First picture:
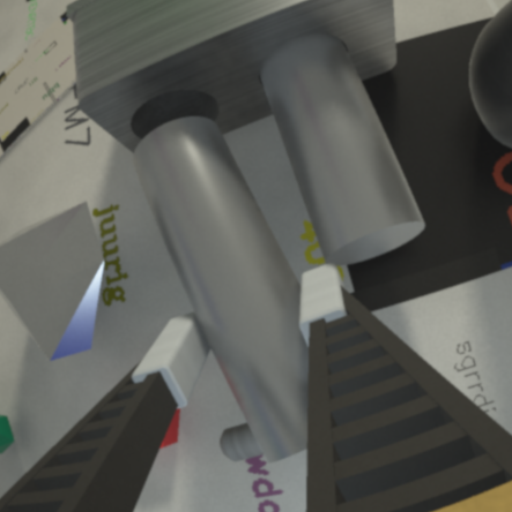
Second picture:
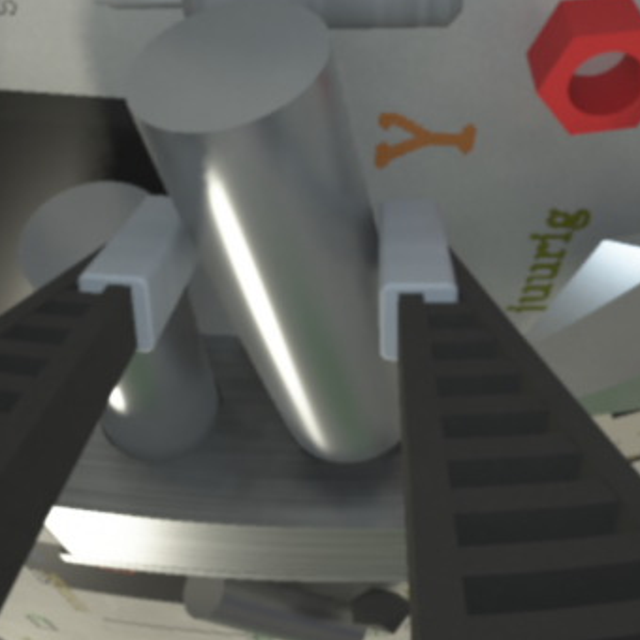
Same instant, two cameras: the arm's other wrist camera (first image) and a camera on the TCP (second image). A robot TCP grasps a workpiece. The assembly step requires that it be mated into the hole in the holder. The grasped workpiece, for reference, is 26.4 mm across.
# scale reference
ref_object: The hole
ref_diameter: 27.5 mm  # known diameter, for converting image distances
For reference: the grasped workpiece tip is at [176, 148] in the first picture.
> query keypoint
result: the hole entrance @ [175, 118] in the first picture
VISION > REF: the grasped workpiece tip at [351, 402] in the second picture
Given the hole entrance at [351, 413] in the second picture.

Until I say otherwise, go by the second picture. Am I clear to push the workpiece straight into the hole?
No. Tilt the workpiece's back end 9° to the right, pivoting on its tip. Move the workpiece 4 mm away from the viewer. Then guide it straight in.

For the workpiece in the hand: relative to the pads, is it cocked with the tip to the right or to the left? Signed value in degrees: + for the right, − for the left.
9
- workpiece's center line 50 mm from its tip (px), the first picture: [251, 307]
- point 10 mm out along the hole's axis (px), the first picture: [181, 145]
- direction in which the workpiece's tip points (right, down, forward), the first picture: [-0.46, -0.81, 0.36]
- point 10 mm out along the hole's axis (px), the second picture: [350, 390]
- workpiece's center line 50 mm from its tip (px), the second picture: [290, 245]
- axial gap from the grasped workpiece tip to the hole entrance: 13 mm
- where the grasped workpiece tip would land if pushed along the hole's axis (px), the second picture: [352, 430]
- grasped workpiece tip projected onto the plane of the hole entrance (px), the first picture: [168, 112]

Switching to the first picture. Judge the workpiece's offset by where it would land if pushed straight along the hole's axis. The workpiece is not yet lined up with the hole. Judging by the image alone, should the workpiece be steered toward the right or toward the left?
Toward the right
